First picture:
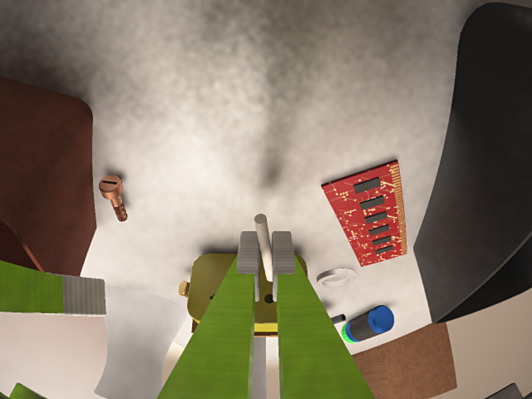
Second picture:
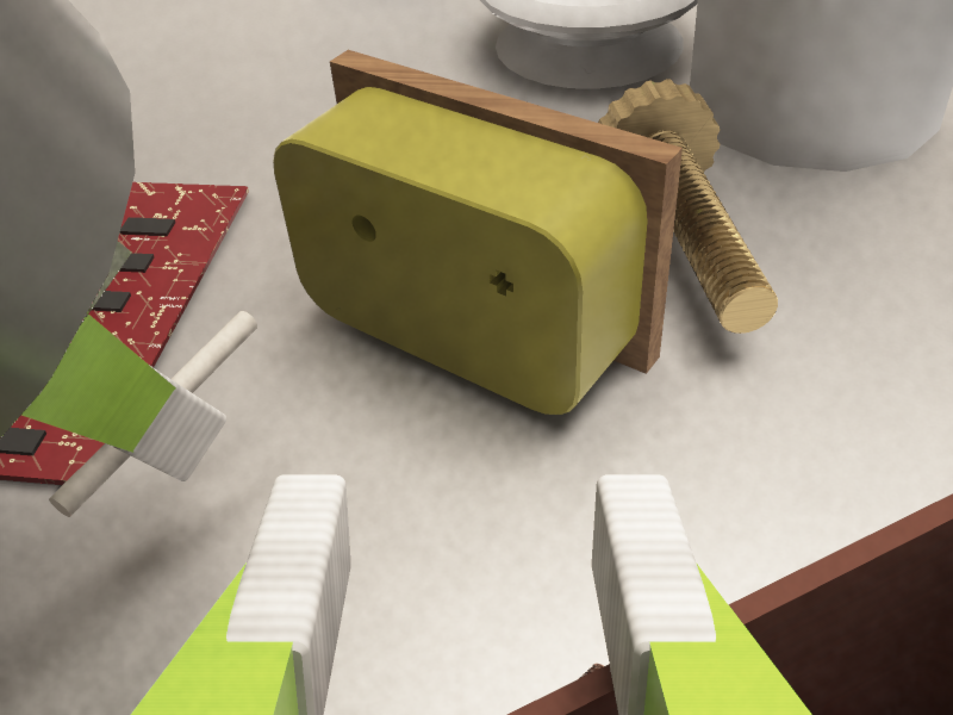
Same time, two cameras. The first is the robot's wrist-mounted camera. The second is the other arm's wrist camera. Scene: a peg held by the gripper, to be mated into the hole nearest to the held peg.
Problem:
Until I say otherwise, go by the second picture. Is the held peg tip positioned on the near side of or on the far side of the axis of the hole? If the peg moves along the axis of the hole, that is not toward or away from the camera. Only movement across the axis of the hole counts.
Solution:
far side

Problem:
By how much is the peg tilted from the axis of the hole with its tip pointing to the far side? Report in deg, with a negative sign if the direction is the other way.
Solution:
1

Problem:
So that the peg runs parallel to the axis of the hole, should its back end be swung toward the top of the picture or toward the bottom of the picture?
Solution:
up
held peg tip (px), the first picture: (270, 277)
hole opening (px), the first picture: (269, 298)
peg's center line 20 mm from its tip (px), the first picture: (266, 255)
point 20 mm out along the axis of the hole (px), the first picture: (269, 286)
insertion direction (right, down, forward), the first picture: [0.02, 0.64, 0.77]
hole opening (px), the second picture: (364, 228)
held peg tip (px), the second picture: (248, 320)
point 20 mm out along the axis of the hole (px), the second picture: (292, 286)
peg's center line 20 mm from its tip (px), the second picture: (168, 398)
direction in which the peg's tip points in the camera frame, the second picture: [0.51, -0.66, 0.56]
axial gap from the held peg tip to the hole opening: 30.4 mm
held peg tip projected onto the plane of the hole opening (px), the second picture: (360, 229)
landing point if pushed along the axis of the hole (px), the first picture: (271, 297)

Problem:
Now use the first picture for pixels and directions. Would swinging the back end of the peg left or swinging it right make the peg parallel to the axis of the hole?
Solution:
right

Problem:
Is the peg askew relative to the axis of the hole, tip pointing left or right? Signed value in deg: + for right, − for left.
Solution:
4

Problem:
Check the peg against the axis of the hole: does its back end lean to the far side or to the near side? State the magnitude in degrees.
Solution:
3° to the far side

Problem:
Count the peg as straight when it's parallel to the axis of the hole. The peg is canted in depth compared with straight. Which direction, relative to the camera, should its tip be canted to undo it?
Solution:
Away from the camera
